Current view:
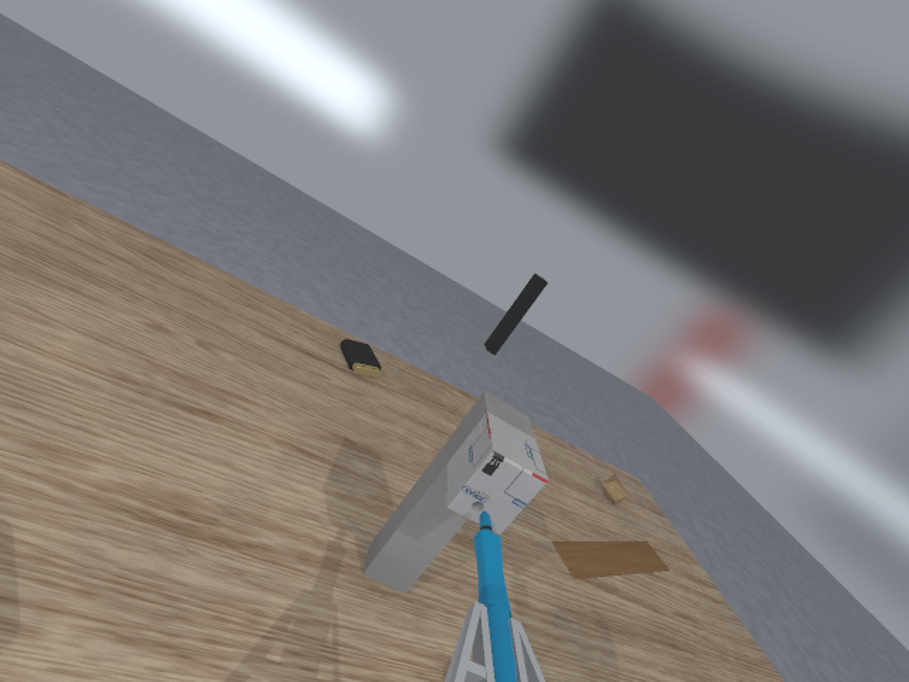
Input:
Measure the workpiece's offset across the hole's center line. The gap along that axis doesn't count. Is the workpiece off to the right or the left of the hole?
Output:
It's off to the right.
